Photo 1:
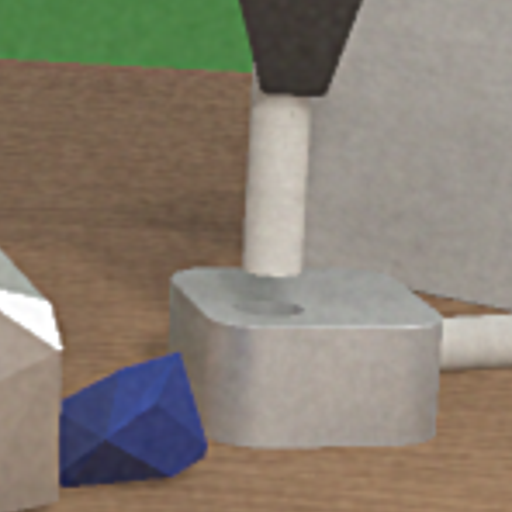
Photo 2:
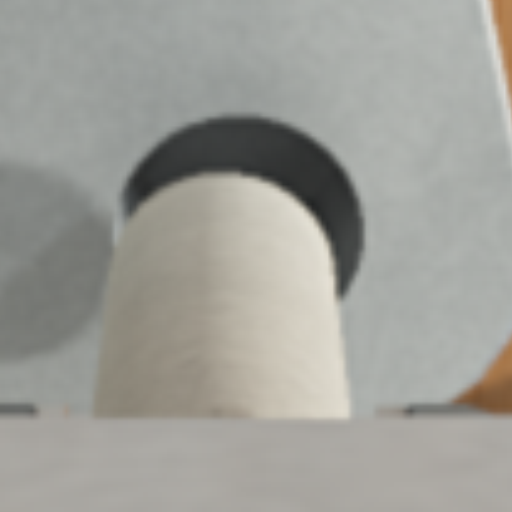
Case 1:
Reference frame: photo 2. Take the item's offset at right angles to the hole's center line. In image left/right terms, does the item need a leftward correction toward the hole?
No

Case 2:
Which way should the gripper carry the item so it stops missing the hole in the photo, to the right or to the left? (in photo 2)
It should carry it to the right.
